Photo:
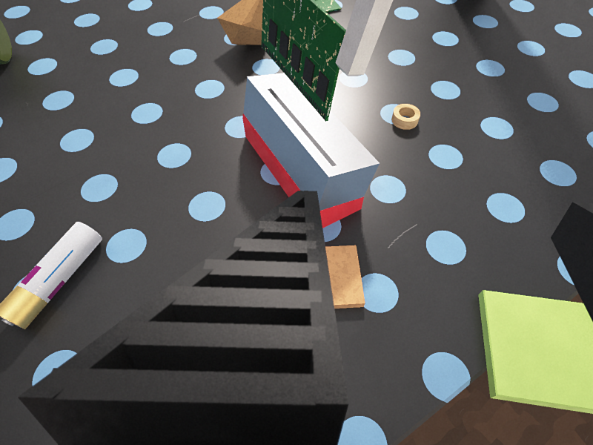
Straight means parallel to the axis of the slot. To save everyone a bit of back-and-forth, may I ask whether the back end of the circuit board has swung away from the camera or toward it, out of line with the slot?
Toward
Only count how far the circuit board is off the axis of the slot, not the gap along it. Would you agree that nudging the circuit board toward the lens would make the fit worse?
No
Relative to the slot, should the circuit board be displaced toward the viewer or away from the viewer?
Toward the viewer
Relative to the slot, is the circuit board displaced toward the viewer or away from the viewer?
Away from the viewer
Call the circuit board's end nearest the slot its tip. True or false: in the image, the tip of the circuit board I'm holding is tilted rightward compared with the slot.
True
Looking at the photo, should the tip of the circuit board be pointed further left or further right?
It should be pointed further left.
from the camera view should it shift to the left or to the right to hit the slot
to the right
